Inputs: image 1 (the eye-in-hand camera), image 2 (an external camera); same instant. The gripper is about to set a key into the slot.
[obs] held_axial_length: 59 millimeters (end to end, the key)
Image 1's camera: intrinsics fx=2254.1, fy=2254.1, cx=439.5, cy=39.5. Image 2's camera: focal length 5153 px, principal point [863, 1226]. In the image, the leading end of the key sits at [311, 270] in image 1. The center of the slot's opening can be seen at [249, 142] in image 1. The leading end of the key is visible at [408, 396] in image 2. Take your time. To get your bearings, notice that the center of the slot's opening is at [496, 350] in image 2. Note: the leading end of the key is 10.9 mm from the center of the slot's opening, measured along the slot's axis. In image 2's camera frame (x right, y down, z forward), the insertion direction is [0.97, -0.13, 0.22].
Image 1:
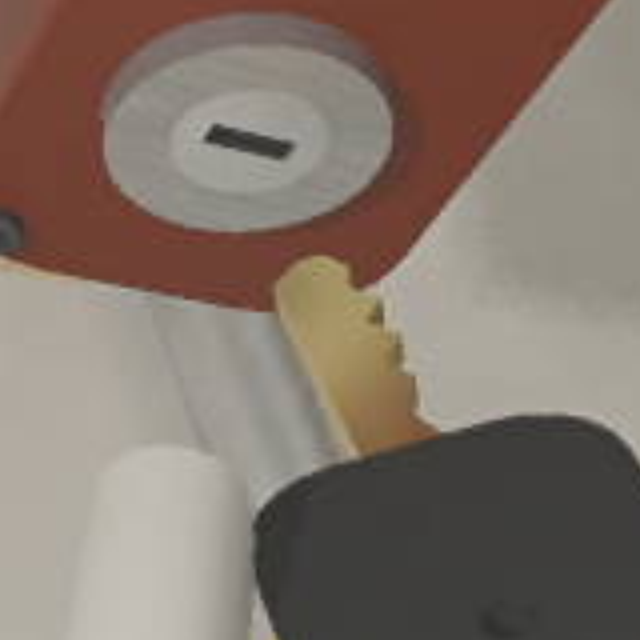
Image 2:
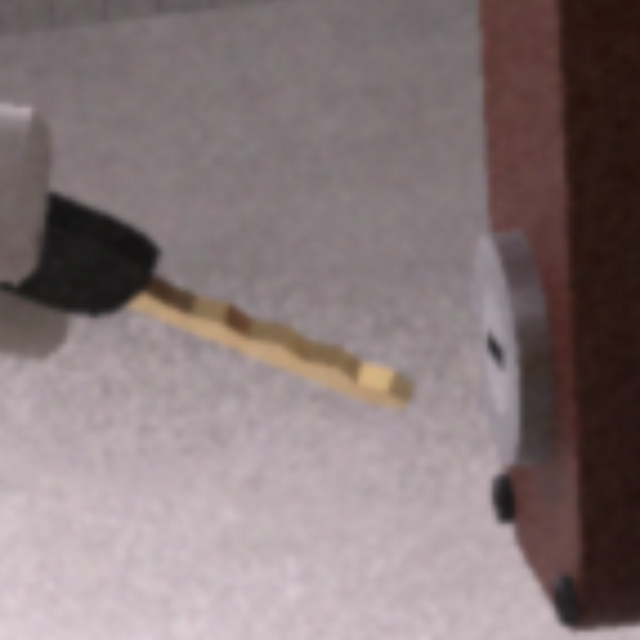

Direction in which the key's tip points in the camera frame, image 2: [0.88, 0.31, 0.37]
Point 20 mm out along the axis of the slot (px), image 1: [267, 331]
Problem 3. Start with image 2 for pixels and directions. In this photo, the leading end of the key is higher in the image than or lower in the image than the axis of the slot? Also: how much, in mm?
Lower, 4.0 mm
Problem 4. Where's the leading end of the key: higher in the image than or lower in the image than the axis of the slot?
Lower
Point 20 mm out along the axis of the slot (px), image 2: [314, 368]
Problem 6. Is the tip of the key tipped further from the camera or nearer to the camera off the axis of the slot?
Further
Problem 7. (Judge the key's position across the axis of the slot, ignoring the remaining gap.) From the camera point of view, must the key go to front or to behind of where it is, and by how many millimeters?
To behind, 4.9 mm
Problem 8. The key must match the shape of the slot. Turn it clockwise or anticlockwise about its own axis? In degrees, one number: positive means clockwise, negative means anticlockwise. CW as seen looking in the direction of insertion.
30
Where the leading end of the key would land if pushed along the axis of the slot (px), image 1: [300, 171]
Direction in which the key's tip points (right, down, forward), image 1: [-0.29, -0.35, 0.89]
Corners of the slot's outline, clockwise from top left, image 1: [213, 123], [297, 143], [284, 161], [200, 142]
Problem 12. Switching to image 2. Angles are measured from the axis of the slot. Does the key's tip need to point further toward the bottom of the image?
No
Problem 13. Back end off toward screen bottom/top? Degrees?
Toward screen top, 27°
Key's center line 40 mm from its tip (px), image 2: [61, 255]
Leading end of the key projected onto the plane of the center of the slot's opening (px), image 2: [507, 386]
